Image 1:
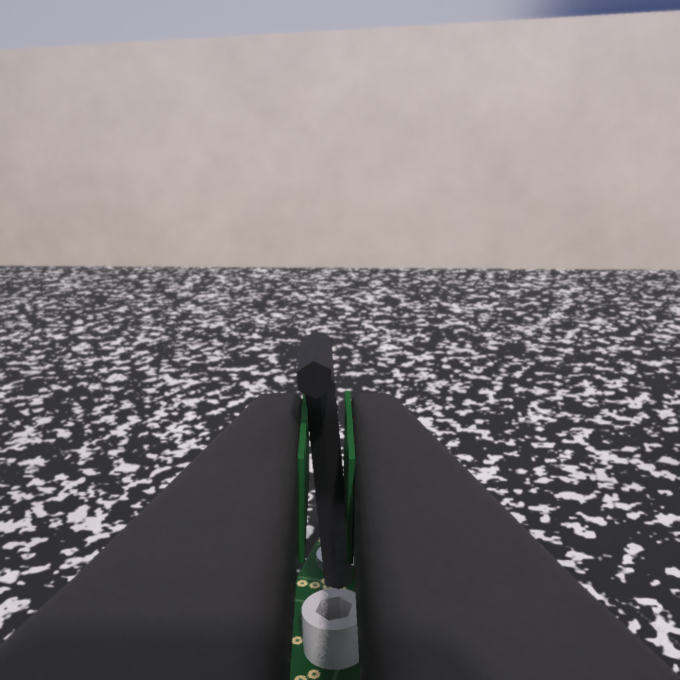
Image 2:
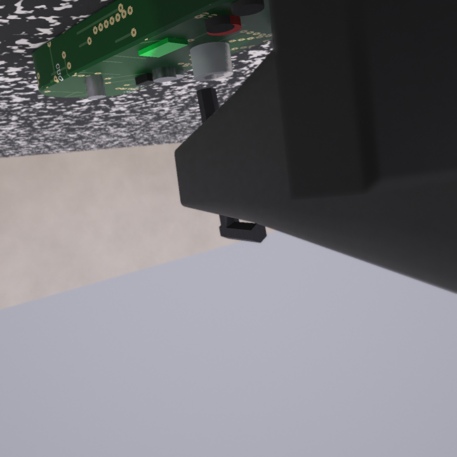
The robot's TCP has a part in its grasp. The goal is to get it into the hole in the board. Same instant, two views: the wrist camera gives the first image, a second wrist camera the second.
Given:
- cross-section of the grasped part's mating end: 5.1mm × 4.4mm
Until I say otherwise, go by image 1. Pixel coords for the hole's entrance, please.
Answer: [334, 608]
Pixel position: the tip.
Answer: [338, 581]
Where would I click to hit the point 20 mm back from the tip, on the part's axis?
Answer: [327, 465]
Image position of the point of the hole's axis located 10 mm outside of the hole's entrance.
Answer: [331, 551]
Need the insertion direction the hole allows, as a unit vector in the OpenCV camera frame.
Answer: [0.03, 0.96, 0.29]
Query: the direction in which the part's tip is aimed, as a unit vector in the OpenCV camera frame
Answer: [0.08, 0.96, 0.26]
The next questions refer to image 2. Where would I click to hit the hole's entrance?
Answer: [213, 76]
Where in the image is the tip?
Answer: [205, 89]
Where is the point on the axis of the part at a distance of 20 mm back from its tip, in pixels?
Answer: [219, 165]
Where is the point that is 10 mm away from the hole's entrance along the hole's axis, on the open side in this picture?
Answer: [219, 116]
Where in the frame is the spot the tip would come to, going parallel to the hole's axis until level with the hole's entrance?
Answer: [204, 79]
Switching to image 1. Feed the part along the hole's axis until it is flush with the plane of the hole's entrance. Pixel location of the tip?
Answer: [339, 594]
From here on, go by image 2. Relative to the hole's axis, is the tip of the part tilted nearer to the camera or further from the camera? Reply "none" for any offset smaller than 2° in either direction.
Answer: nearer
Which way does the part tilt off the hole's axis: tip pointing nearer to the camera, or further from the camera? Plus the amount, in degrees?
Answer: 3° nearer
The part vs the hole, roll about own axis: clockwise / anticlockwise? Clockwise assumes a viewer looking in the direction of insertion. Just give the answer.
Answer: anticlockwise
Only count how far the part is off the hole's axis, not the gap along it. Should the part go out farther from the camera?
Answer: No
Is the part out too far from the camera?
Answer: Yes
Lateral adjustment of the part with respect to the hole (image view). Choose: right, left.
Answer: Right
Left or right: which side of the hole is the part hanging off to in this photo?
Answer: left
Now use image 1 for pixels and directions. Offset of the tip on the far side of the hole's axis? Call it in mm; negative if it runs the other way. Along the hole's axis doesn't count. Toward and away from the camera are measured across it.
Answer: 3.4
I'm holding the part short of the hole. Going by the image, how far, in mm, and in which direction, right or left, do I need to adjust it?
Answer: 0.9 mm, left
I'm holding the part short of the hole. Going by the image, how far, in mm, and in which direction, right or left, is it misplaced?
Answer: 0.9 mm, right
